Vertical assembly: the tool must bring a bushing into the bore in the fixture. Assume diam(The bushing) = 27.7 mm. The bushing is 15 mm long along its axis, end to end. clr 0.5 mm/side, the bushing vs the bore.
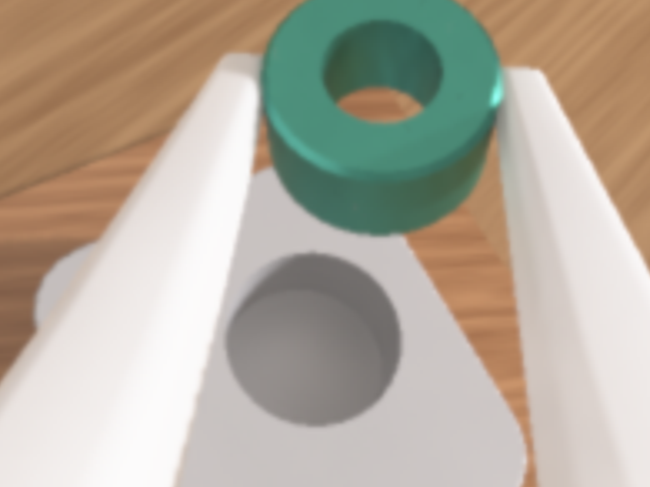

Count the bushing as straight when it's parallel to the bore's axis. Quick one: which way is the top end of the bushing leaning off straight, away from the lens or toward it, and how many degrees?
Toward the lens, 4°
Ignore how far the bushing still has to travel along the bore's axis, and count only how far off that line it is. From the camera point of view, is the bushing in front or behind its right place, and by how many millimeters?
Behind, 8.4 mm
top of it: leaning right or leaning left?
left
